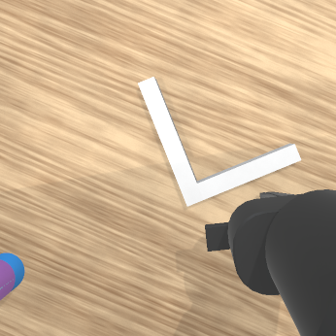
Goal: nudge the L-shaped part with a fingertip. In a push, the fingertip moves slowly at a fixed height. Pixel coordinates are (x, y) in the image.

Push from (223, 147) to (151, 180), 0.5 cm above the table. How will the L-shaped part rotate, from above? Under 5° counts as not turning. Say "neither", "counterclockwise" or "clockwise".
neither
